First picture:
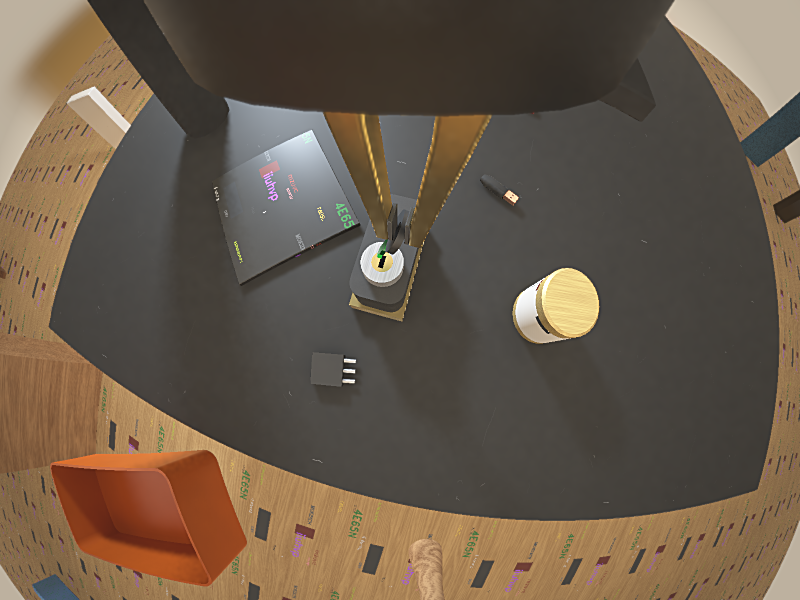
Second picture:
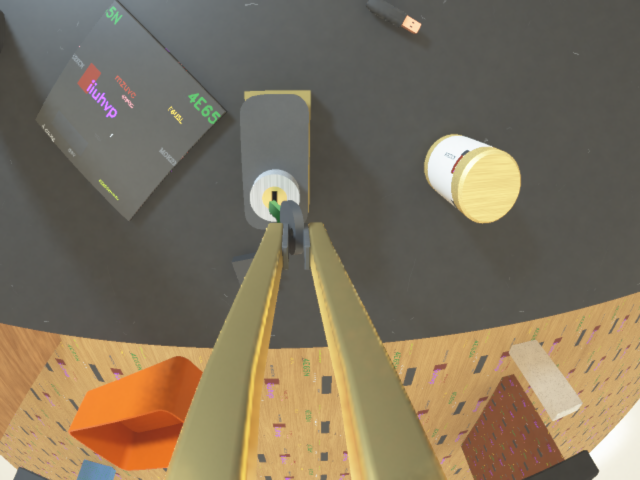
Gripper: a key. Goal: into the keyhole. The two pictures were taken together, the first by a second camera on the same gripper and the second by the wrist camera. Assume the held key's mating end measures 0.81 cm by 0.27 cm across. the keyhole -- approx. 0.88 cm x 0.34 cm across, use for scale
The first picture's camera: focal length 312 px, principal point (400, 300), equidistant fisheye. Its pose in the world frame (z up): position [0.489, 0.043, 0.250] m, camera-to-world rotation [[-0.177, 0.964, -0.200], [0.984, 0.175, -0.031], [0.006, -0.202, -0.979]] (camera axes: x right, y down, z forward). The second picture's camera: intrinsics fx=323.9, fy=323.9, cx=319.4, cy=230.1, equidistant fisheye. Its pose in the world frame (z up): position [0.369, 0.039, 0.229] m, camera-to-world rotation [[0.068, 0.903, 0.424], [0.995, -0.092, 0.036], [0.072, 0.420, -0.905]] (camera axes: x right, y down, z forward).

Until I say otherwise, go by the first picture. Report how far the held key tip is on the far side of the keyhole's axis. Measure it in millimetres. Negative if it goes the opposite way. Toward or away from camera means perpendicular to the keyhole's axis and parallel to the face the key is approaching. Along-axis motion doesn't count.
0.3
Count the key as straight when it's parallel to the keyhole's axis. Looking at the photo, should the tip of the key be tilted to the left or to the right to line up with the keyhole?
To the right.
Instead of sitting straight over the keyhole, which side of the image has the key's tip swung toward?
Left
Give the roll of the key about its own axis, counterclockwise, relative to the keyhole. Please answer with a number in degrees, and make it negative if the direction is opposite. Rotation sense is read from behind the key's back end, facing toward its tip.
0
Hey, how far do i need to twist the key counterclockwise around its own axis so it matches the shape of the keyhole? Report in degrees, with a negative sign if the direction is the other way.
0
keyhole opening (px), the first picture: (382, 261)
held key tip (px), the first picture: (378, 255)
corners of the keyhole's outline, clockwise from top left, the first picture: (381, 254), (386, 256), (382, 268), (377, 267)
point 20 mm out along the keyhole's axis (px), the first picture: (380, 250)
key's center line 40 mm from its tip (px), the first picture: (401, 228)
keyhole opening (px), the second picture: (274, 198)
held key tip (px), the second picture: (270, 207)
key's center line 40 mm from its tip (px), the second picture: (294, 230)
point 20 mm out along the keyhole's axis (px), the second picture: (272, 211)
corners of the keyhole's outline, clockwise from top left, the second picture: (271, 191), (277, 191), (277, 205), (271, 206)
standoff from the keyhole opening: 12.6 mm
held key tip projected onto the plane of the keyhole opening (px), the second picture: (272, 199)
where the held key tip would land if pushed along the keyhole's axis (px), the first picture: (380, 261)
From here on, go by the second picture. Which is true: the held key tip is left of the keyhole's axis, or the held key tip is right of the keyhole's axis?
left
